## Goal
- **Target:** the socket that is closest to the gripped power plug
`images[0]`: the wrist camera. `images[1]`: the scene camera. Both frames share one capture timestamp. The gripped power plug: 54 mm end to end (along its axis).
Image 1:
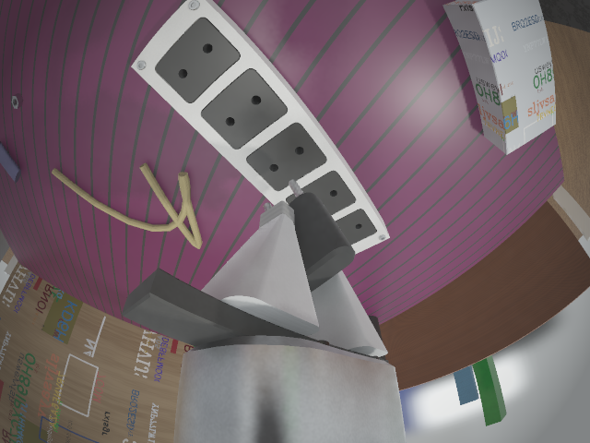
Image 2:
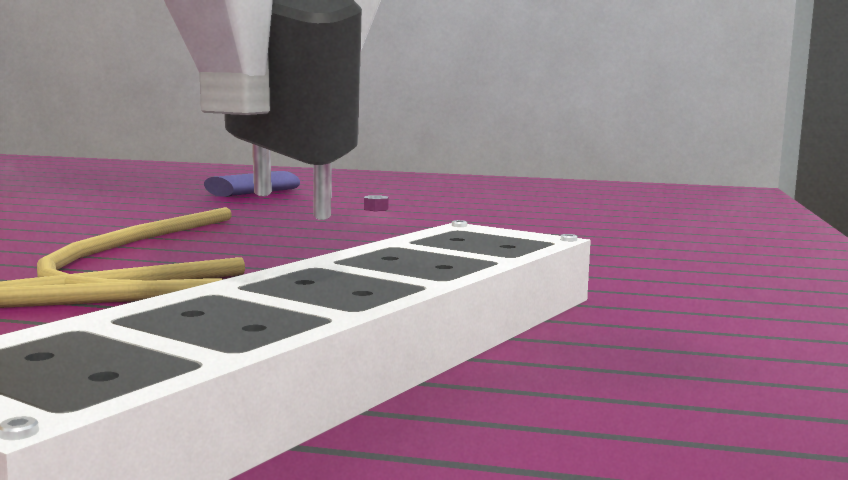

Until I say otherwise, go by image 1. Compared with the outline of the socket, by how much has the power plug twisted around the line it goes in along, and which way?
Anticlockwise, 2°.

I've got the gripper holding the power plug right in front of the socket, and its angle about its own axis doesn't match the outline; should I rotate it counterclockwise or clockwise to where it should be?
Rotate it 2° clockwise.

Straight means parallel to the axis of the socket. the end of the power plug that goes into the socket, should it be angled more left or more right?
right

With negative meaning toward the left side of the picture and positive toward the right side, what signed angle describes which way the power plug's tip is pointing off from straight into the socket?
-21°

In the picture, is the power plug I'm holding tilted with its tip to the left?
Yes

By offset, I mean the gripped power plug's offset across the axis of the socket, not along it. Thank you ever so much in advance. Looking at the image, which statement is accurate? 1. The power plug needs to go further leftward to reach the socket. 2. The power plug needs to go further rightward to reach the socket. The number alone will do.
2

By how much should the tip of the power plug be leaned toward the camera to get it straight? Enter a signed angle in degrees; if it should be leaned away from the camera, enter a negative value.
-3°

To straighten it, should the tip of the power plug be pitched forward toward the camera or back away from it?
The tip should be pitched back away from the camera.

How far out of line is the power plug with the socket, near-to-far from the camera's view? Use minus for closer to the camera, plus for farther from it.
+9.8 mm
